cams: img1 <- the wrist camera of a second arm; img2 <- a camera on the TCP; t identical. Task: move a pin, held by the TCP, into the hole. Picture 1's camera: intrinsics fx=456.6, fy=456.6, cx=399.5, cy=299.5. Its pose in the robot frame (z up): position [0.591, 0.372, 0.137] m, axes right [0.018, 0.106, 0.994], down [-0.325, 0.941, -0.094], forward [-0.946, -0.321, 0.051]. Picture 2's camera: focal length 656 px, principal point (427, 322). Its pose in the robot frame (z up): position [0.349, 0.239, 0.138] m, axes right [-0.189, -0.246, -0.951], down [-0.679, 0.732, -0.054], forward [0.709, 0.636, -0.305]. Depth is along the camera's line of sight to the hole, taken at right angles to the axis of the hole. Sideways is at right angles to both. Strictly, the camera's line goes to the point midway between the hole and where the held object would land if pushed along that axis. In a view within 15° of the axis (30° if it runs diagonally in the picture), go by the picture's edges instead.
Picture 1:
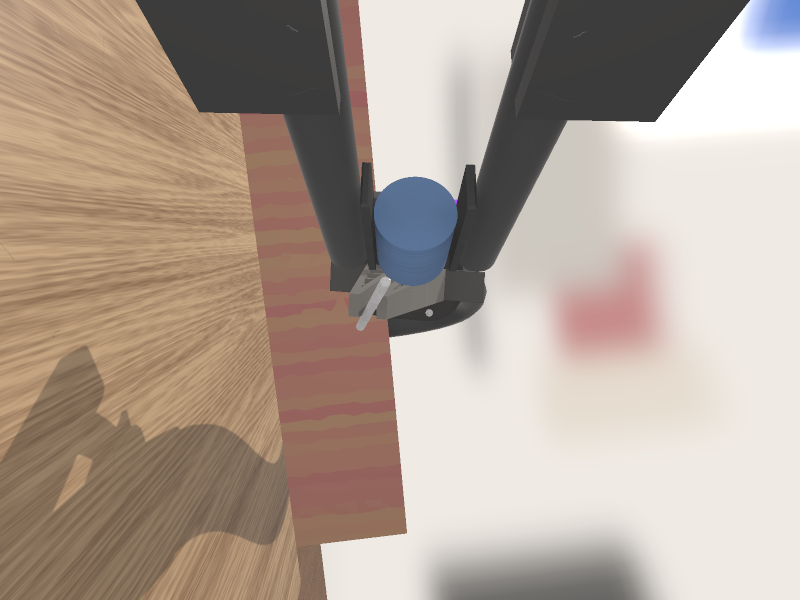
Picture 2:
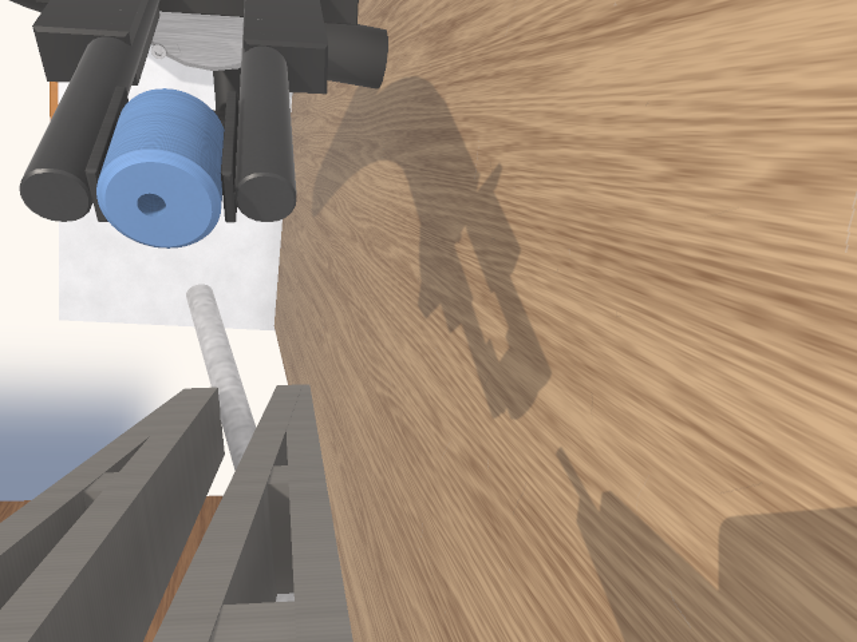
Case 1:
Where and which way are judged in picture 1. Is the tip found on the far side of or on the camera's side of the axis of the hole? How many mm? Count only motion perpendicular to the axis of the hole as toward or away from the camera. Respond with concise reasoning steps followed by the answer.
Tip at (385, 281), hole at (416, 254)
Gap along the axis ≈ 26.8 mm
Pushed straight in, it lands at (384, 250)
Its miss has a component of 3.6 px away from the camera
Scale that way ≈ 2.89 px/mm
Offset = 3.6 / 2.89 = 1.2 mm
Answer: Far side, 1.2 mm
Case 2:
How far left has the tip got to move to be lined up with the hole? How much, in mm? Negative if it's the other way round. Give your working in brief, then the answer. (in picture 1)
Tip at (385, 281), hole at (416, 254)
Gap along the axis ≈ 26.8 mm
Pushed straight in, it lands at (384, 250)
Its miss has a component of 32.2 px left
Scale that way ≈ 3.17 px/mm
Offset = 32.2 / 3.17 = 10.2 mm
Answer: -10.2
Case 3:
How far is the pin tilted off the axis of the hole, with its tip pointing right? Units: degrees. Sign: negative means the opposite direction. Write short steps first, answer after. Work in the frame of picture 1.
Tip at (385, 281)
50 mm back along its center line: (361, 324)
If it were straight, that would be at (387, 319)
The difference has a component of 25.9 px left
At about 2.12 px/mm, that's 25.9 / 2.12 = 12.2 mm
Its back end leans asin(12.2 / 50) = 14° that way, so its tip points right
Answer: 14
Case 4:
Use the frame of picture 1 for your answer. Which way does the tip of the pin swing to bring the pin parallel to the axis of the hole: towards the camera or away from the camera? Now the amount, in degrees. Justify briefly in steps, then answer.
Tip at (385, 281)
50 mm back along its center line: (361, 324)
If it were straight, that would be at (387, 319)
The difference has a component of 6.9 px towards the camera
At about 2.04 px/mm, that's 6.9 / 2.04 = 3.4 mm
Its back end leans asin(3.4 / 50) = 4° that way, so its tip points away from the camera
Answer: Towards, 4 deg
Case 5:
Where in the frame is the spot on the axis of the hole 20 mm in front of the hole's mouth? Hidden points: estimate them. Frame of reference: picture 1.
(413, 278)
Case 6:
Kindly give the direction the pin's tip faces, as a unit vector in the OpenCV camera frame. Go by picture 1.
[0.26, -0.37, -0.89]
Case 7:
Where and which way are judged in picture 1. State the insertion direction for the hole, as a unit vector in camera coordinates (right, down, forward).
[0.01, -0.32, -0.95]
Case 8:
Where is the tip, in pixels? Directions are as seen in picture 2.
(199, 292)
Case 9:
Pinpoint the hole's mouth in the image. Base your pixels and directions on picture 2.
(151, 205)
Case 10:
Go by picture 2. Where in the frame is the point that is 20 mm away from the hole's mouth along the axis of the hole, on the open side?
(137, 272)
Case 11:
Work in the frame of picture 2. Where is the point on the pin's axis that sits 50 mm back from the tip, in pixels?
(287, 588)
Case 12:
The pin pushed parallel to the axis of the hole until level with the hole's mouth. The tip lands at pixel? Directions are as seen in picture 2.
(208, 199)
